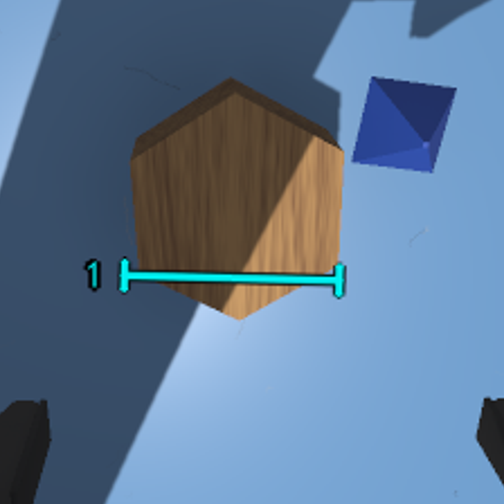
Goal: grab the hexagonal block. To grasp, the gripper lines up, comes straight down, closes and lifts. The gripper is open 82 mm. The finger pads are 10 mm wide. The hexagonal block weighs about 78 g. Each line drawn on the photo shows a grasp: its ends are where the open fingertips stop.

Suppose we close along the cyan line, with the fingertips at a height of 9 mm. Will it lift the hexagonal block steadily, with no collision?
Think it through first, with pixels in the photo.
Open fingertips: (124, 275) and (339, 280)
Way in: clear.
The fingers overlap it by 24 mm from their tips.
They meet a corner or a slope.
That's too steep for friction to hold.
Answer: No
